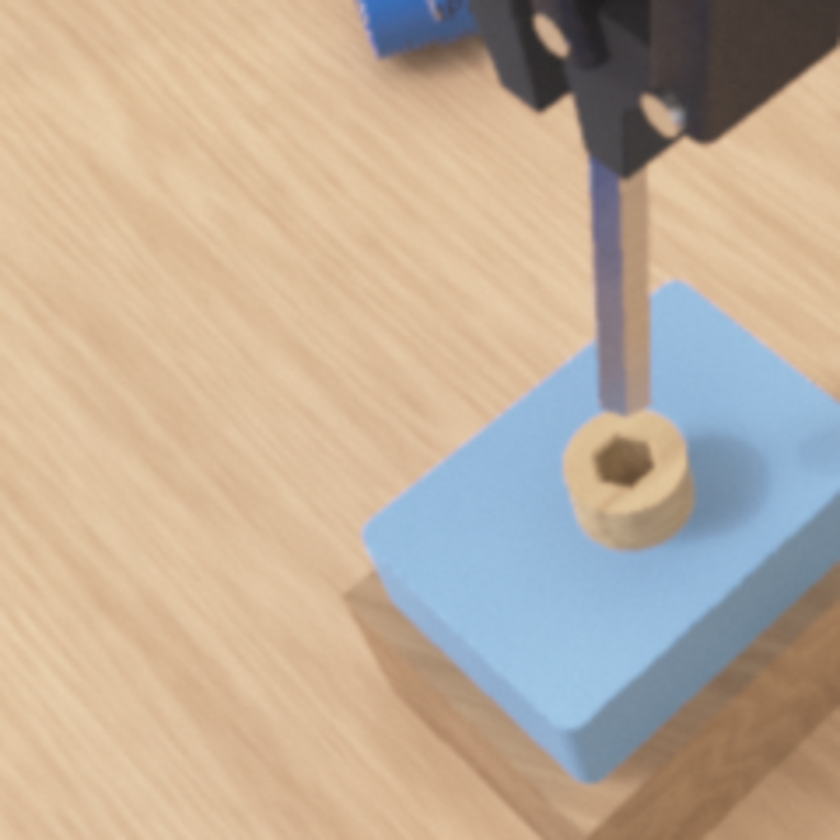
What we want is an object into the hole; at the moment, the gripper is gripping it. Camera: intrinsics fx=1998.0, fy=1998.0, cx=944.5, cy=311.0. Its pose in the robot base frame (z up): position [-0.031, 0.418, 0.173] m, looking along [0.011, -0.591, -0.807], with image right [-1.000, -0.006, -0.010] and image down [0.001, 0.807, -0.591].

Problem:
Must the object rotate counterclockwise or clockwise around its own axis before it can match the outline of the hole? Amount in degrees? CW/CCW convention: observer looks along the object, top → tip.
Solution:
Counterclockwise, 7°
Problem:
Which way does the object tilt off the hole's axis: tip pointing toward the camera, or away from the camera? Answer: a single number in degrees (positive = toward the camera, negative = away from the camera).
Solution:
7
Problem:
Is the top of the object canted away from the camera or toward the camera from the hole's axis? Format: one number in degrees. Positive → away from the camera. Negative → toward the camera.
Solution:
7
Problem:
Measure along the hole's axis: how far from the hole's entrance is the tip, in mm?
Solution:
12 mm
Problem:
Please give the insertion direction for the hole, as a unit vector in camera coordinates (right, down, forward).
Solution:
[0.01, 0.59, 0.81]
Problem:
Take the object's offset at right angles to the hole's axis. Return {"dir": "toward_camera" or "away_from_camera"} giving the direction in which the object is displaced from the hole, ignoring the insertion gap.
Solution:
{"dir": "away_from_camera"}
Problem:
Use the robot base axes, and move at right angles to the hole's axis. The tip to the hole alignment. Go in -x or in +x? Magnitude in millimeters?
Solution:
+x, 2 mm
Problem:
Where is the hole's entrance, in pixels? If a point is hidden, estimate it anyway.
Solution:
(625, 459)
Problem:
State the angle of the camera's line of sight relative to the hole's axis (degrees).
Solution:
33°
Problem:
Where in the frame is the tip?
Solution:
(624, 398)
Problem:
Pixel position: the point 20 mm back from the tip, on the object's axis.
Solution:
(621, 282)
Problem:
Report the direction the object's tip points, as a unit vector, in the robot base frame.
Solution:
[0.10, 0.16, -0.98]
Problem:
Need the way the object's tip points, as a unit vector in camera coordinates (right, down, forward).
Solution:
[-0.09, 0.71, 0.70]
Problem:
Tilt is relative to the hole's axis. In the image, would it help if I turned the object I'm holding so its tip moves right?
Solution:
Yes
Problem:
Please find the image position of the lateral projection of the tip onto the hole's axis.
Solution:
(611, 407)
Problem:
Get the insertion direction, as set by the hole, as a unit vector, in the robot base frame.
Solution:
[0.00, 0.00, -1.00]
